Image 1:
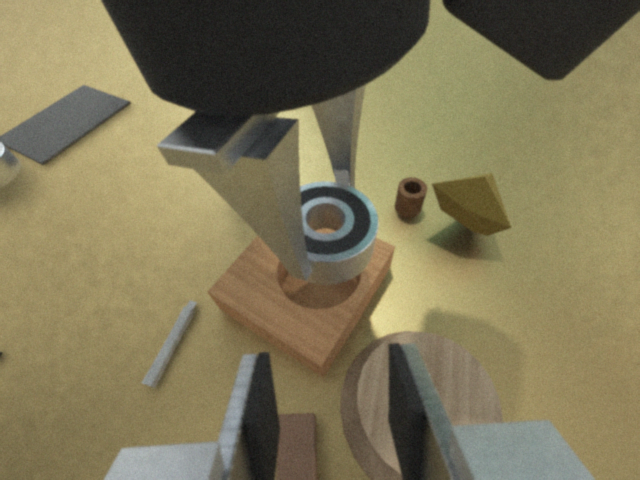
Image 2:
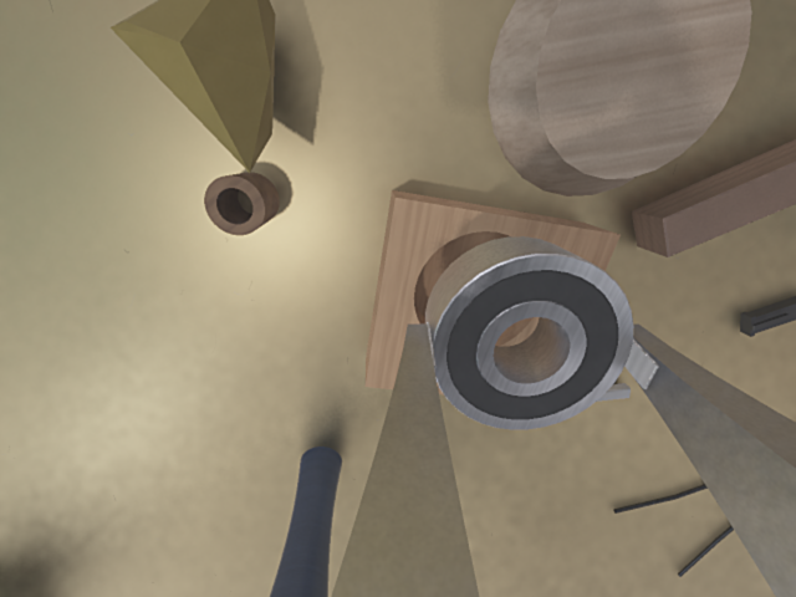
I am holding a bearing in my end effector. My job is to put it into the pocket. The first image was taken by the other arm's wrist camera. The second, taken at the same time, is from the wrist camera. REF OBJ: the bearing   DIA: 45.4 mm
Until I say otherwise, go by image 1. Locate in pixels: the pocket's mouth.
(319, 269)

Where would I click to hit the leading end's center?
(325, 242)

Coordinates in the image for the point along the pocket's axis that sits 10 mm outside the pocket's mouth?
(318, 259)

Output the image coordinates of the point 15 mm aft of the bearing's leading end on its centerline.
(325, 222)

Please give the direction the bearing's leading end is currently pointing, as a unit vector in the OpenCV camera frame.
[0.00, 0.60, 0.80]

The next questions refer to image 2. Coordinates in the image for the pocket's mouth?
(478, 296)

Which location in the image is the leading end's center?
(507, 319)

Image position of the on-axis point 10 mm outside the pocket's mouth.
(487, 307)

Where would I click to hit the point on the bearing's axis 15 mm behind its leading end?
(526, 345)

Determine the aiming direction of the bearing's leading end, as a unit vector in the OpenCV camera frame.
[0.00, -0.38, 0.93]

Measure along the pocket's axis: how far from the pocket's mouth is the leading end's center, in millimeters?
28 mm

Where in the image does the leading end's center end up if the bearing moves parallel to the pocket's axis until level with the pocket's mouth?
(479, 283)

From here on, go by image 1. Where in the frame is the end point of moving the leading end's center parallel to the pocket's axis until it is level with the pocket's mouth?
(327, 271)

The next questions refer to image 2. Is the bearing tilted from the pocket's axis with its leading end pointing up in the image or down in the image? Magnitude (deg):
down, 2°

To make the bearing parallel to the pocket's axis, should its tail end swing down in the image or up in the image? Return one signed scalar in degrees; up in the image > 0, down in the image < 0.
-2

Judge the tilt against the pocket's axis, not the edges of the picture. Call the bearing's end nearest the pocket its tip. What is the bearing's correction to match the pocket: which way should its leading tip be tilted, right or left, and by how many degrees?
Left, 3 degrees

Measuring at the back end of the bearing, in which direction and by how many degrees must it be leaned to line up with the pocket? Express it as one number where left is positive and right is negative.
-3°

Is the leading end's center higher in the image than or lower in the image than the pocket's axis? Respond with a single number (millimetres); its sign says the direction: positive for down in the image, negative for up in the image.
-5
